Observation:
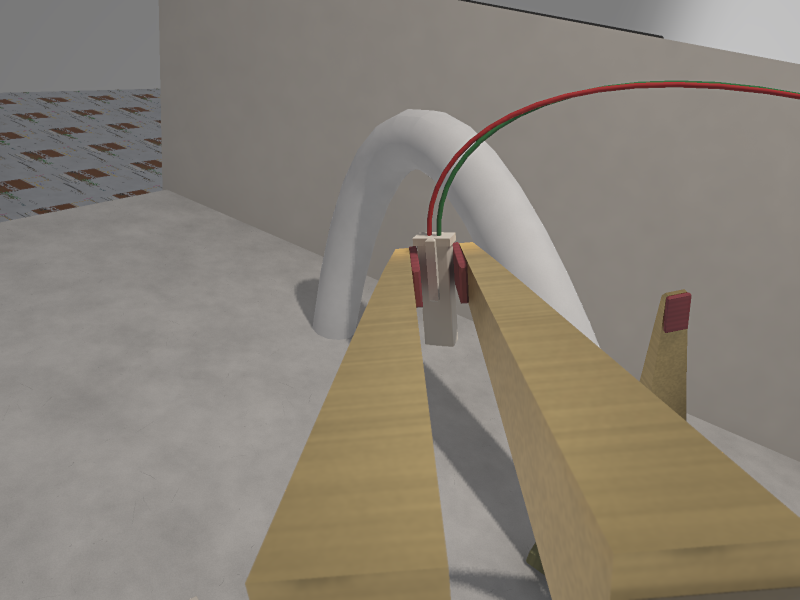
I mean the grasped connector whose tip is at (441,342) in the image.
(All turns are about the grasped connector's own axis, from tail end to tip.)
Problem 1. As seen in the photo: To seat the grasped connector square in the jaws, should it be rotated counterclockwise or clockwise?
counterclockwise
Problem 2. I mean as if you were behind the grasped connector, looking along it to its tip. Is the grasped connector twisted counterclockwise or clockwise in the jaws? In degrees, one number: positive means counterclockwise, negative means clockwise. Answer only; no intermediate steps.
-21
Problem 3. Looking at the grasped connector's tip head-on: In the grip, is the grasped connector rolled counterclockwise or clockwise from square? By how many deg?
21 degrees counterclockwise
